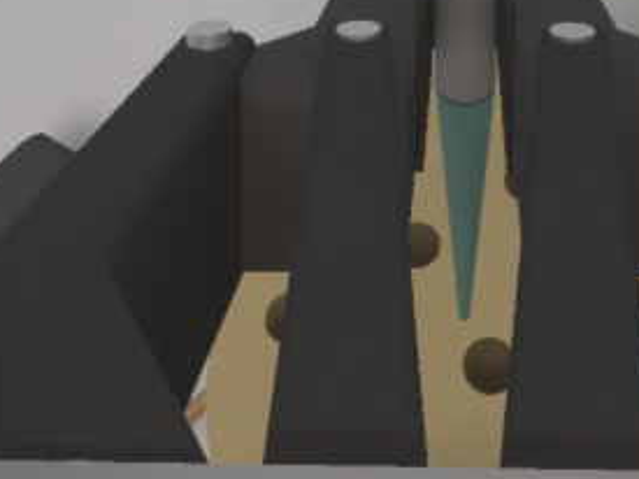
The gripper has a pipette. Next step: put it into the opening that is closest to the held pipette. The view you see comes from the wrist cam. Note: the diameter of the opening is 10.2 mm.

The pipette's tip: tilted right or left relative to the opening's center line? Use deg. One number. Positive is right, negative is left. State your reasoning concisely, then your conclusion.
Tip at (464, 315)
50 mm back along its center line: (465, 80)
If it were straight, that would be at (459, 118)
The difference has a component of 5.1 px right
At about 6.42 px/mm, that's 5.1 / 6.42 = 0.8 mm
Its upper end leans asin(0.8 / 50) = 1° that way, so its tip points left
Answer: -1
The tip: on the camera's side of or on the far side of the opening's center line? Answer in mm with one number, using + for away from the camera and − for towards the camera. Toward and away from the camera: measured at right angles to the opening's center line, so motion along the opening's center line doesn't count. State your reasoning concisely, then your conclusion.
Tip at (464, 315), opening at (490, 365)
Gap along the axis ≈ 19.7 mm
Pushed straight in, it lands at (465, 380)
Its miss has a component of 15.0 px towards the camera
Scale that way ≈ 5.71 px/mm
Offset = 15.0 / 5.71 = 2.6 mm
Answer: -2.6
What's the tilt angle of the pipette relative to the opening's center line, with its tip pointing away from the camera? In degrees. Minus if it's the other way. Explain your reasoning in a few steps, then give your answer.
Tip at (464, 315)
50 mm back along its center line: (465, 80)
If it were straight, that would be at (459, 118)
The difference has a component of 41.1 px away from the camera
At about 5.27 px/mm, that's 41.1 / 5.27 = 7.8 mm
Its upper end leans asin(7.8 / 50) = 9° that way, so its tip points towards the camera
Answer: -9
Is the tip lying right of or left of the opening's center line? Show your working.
Tip at (464, 315), opening at (490, 365)
Gap along the axis ≈ 19.7 mm
Pushed straight in, it lands at (465, 380)
Its miss has a component of 24.5 px left
Scale that way ≈ 5.42 px/mm
Offset = 24.5 / 5.42 = 4.5 mm
Answer: Left
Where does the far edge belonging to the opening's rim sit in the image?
(489, 337)
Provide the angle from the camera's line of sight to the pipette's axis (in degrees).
40
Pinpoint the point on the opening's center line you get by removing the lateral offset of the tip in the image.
(489, 300)
